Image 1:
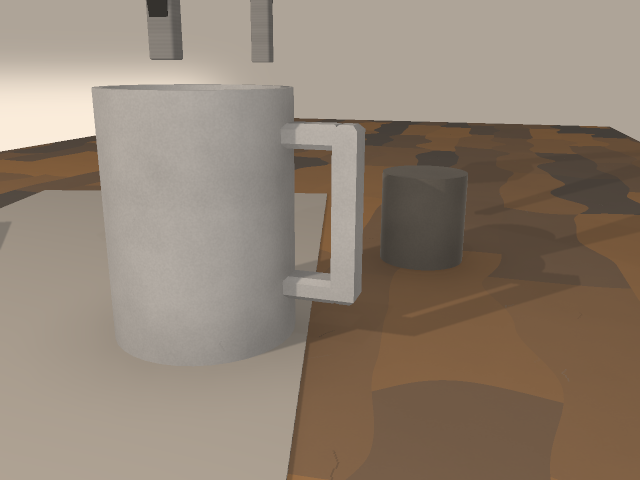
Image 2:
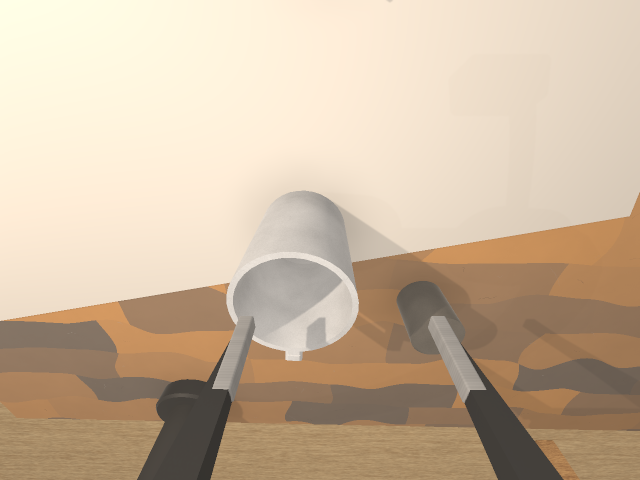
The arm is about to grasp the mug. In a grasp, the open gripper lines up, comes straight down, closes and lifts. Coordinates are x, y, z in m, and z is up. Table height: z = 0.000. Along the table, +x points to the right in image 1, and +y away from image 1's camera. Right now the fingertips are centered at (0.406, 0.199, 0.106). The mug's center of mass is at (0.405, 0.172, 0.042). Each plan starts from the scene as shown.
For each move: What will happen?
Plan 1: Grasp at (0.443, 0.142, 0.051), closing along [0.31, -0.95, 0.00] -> A finger hits the mug on the way in.
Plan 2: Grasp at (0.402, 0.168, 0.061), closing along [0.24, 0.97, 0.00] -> It's held firmly, and lifts cleanly.
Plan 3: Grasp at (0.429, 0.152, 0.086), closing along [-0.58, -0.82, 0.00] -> It slips out as the fingers close.
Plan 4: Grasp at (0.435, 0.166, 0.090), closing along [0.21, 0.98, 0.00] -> It slips out as the fingers close.
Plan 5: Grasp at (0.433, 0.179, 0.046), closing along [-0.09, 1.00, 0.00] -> It's held firmly, and lifts cleanly.
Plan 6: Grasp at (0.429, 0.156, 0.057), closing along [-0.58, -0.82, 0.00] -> It's held firmly, and lifts cleanly.
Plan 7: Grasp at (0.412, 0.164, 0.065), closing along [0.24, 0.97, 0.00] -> It's held firmly, and lifts cleanly.
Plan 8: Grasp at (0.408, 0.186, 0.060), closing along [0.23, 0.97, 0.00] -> A finger hits the mug on the way in.
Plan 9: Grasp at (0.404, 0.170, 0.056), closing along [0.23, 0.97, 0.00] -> It's held firmly, and lifts cleanly.
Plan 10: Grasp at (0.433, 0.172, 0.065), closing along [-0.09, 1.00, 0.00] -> It's held firmly, and lifts cleanly.
